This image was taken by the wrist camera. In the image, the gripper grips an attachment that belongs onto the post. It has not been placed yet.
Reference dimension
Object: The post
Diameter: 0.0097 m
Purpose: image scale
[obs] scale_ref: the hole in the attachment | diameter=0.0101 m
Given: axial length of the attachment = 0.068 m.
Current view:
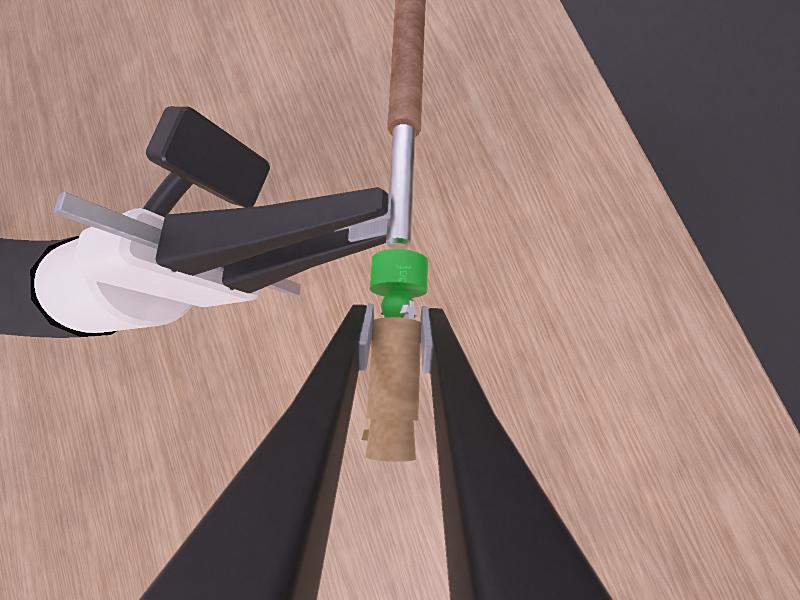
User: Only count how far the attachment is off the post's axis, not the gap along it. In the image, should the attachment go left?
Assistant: Yes
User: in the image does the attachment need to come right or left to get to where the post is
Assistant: left
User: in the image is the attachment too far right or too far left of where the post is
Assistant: too far right
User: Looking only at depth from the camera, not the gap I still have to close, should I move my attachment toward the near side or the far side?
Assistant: Toward the far side.
